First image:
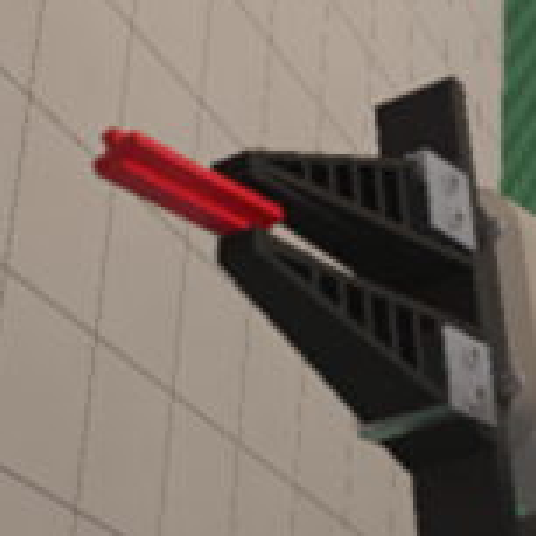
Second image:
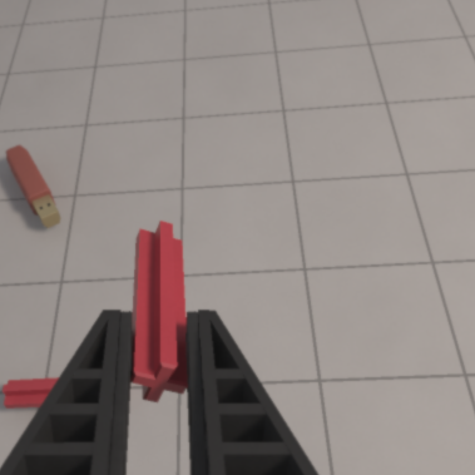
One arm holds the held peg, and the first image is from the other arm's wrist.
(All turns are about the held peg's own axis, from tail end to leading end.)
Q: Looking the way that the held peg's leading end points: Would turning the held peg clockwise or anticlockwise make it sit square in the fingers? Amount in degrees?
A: anticlockwise, 19°

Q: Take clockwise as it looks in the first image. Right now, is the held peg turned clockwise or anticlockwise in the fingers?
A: anticlockwise

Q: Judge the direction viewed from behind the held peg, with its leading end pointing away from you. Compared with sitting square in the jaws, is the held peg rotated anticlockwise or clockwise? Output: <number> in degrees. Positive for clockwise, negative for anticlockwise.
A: 19

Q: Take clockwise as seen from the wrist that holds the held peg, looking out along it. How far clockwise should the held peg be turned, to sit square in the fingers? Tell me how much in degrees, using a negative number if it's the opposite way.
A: -19
